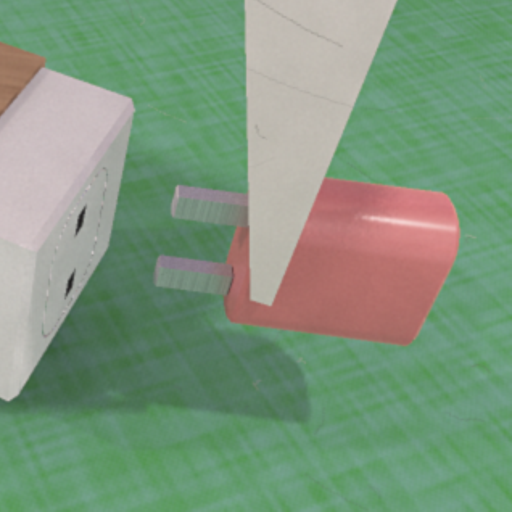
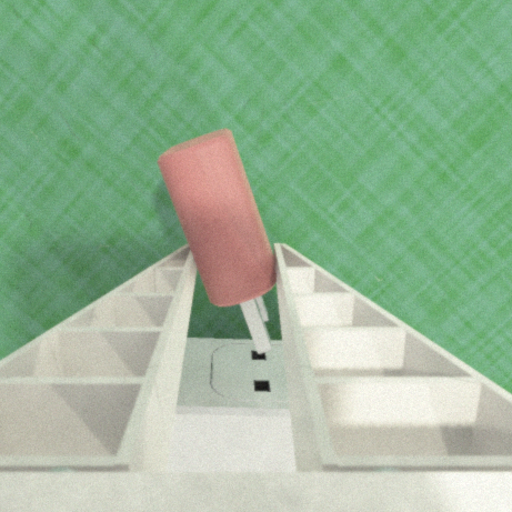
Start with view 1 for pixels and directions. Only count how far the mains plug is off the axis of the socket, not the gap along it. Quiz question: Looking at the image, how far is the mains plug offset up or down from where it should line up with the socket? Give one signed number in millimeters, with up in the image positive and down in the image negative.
+11.4 mm
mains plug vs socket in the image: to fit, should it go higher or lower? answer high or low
low
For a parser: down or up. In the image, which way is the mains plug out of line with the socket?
up
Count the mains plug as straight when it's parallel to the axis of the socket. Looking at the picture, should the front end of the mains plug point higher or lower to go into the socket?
higher
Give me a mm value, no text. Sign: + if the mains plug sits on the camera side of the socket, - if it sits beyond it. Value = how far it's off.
10.4
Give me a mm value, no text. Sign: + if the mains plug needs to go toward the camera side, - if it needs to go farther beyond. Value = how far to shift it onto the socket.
-10.4
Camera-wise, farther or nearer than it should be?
Nearer
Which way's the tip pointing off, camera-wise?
Toward the camera.
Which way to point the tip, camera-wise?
Away from the camera.
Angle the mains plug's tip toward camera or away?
away
